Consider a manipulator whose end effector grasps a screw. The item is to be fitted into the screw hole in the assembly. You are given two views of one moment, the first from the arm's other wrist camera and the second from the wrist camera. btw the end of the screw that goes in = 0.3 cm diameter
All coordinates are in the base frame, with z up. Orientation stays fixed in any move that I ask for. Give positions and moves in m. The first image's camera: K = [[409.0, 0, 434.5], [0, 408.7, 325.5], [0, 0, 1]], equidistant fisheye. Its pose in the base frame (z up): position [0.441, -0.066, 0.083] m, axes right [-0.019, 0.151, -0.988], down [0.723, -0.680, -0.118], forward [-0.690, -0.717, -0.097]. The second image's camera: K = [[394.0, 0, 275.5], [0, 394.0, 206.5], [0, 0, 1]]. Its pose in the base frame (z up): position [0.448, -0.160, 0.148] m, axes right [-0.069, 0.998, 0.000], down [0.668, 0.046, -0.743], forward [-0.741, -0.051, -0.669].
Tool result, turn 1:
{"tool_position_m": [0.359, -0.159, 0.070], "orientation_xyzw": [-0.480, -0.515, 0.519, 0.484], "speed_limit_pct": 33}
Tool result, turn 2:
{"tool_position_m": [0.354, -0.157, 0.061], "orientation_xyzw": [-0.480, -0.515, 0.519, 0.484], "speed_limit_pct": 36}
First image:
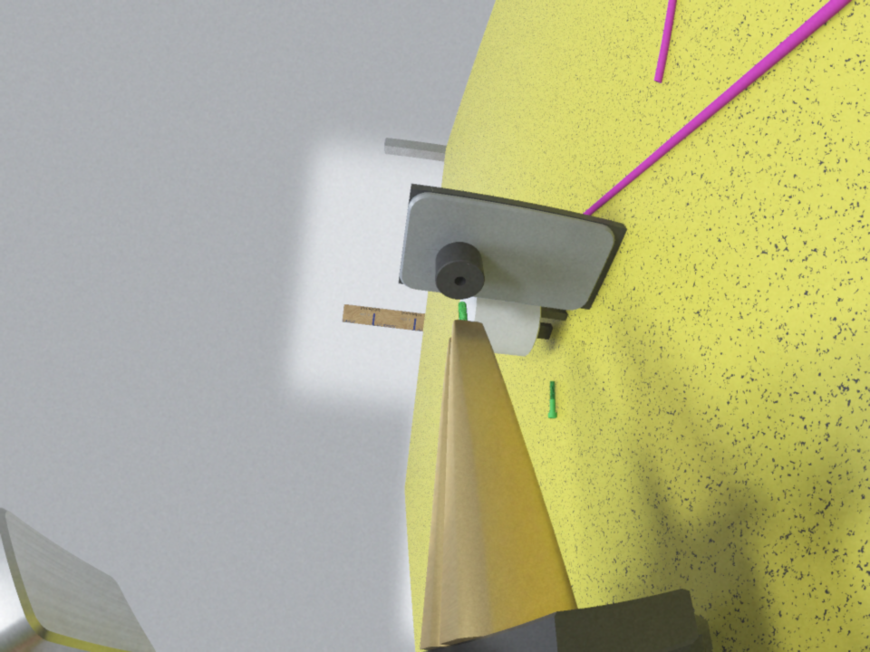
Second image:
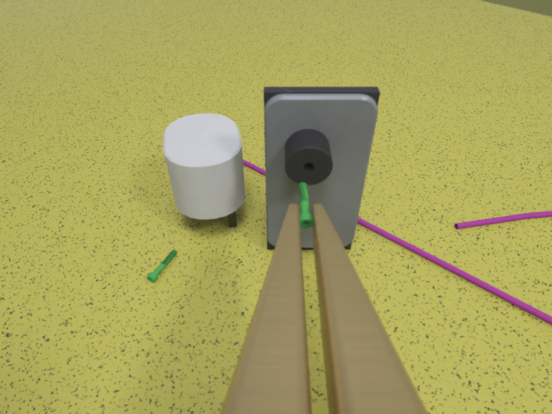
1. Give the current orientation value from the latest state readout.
[-0.480, -0.515, 0.519, 0.484]
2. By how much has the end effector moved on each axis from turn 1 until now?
[-0.005, 0.002, -0.009]
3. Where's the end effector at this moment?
[0.354, -0.157, 0.061]
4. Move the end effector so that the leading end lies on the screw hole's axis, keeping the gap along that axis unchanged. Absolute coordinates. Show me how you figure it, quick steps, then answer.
Now at [0.354, -0.157, 0.061]
Move by [0.000, 0.003, 0.001]
x: 0.354 + 0.000 = 0.354
y: -0.157 + 0.003 = -0.154
z: 0.061 + 0.001 = 0.062
Answer: [0.354, -0.154, 0.062]
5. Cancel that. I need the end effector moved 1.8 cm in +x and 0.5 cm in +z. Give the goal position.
[0.372, -0.157, 0.066]
